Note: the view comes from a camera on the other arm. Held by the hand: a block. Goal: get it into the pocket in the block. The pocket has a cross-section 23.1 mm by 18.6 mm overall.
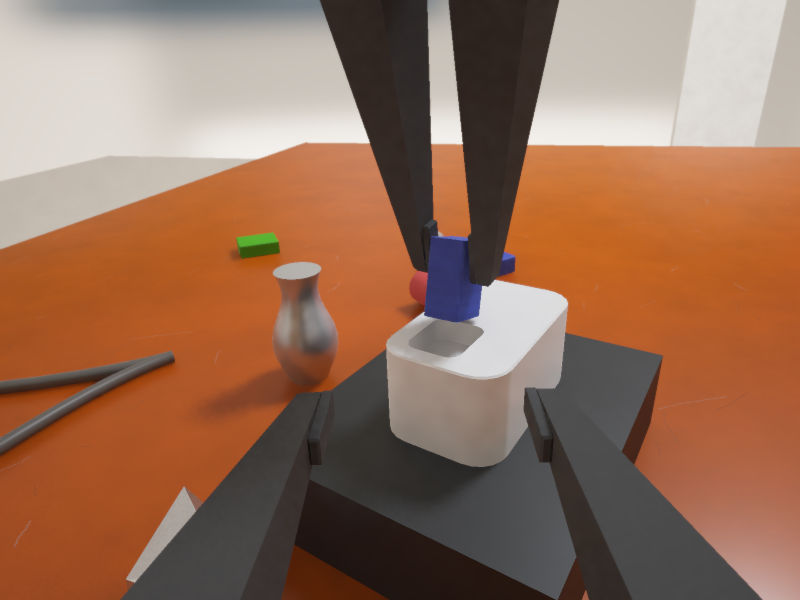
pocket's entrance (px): (446, 336)
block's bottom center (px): (452, 315)
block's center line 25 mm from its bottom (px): (459, 240)
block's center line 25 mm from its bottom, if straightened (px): (452, 243)
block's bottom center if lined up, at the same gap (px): (446, 326)
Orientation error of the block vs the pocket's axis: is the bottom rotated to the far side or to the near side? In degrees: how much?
near side, 15°
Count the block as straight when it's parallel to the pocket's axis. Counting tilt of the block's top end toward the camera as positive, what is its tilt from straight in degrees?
-15°
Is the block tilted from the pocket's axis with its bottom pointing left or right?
left
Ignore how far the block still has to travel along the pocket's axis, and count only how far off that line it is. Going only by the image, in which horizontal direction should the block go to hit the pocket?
Leftward
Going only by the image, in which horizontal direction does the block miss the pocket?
Rightward
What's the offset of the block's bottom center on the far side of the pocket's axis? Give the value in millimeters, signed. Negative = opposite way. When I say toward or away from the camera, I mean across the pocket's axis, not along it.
7.9
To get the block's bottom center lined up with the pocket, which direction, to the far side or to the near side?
near side
